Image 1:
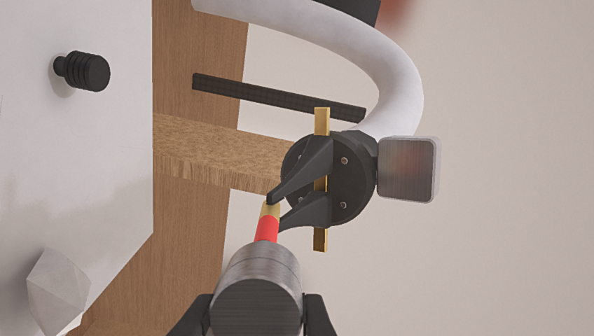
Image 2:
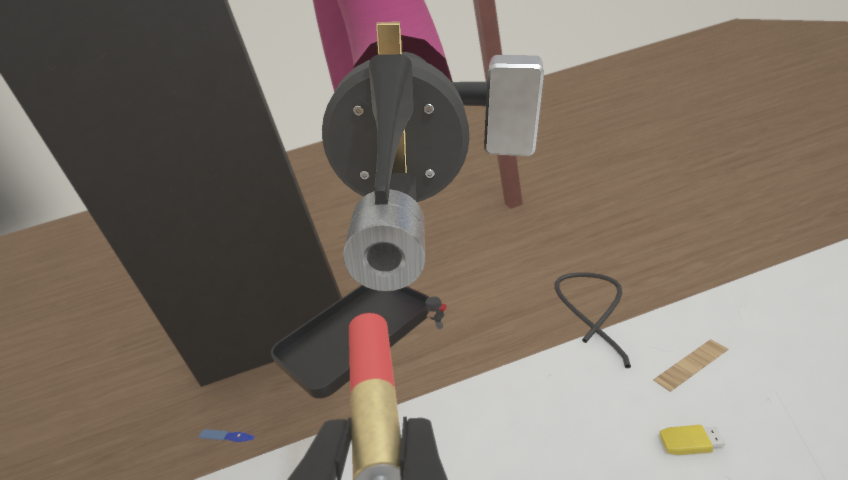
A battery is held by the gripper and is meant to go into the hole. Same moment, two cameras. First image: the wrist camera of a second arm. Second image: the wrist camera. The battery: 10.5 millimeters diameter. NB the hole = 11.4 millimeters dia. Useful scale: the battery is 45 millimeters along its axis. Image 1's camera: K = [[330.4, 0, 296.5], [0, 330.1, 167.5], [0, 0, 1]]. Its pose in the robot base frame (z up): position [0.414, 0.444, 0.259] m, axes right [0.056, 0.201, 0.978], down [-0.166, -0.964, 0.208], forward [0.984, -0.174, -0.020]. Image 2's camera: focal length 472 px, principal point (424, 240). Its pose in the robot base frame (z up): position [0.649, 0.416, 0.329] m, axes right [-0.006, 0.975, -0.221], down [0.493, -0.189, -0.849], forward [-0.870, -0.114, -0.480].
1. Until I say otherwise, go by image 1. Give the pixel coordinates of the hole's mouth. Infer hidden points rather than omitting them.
(264, 275)
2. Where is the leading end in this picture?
(264, 249)
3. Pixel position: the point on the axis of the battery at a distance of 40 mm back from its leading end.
(270, 209)
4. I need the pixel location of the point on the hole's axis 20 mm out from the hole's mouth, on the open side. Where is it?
(268, 251)
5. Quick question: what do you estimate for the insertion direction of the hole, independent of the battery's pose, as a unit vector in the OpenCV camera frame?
[0.00, 0.18, -0.98]
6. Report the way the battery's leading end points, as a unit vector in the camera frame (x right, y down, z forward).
[0.00, 0.32, -0.95]
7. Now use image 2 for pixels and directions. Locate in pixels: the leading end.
(368, 326)
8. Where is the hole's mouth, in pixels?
(384, 259)
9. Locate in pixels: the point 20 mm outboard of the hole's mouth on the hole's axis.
(379, 300)
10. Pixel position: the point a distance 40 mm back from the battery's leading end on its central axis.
(378, 461)
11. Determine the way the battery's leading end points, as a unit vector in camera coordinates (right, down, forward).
[-0.15, -0.53, 0.83]
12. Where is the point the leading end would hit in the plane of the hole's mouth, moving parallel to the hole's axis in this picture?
(376, 267)
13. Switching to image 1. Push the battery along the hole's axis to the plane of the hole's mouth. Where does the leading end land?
(256, 283)
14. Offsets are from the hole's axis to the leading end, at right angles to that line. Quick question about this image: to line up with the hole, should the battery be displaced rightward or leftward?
It should be displaced rightward.
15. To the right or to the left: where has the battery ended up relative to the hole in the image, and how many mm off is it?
To the left, 2.2 mm
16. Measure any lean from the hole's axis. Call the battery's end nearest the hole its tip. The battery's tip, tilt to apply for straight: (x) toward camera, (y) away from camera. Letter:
x
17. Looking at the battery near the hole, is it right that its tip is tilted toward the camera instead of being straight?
No
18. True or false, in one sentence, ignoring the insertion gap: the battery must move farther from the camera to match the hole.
False, it must not move farther from the camera.
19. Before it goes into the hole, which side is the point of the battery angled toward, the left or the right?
It's angled toward the right.
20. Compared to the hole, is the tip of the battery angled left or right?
Right.
